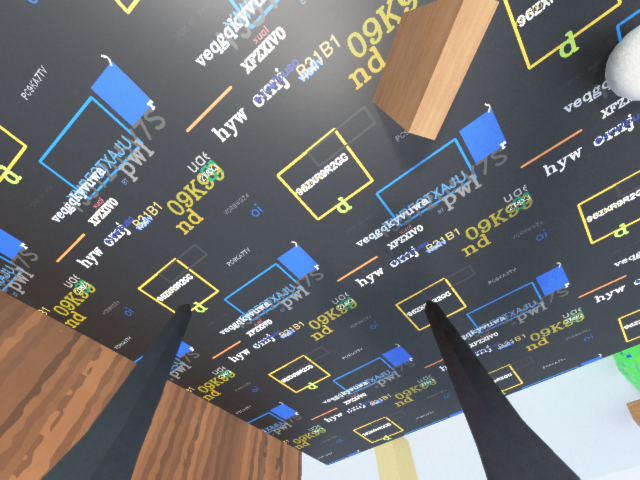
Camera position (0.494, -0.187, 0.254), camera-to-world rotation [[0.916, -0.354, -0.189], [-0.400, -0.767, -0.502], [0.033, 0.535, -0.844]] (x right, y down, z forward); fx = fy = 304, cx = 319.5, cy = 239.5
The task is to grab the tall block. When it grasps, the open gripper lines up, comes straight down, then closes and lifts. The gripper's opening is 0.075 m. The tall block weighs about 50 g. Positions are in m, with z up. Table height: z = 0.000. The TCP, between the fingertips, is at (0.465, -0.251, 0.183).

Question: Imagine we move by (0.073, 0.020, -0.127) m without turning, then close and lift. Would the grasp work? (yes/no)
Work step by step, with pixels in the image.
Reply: Open fingertips: (343, 91) and (467, 92)
Their height above the table: 0.056 m
Way in: clear.
The fingers overlap it by 0.044 m from their tips.
Width at the pads: 0.017 m
Once gripped, the pads press on it head-on.
Weight: about 50 g
Center of mass: (416, 67), 0.013 m horizontally from the middle of where it's gripped
The pads can hold that.
Answer: yes

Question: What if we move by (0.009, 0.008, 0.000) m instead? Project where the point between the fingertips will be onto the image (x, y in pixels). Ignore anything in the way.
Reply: (325, 281)

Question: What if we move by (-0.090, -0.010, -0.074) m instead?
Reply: (179, 275)

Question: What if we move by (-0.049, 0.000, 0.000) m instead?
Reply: (182, 350)
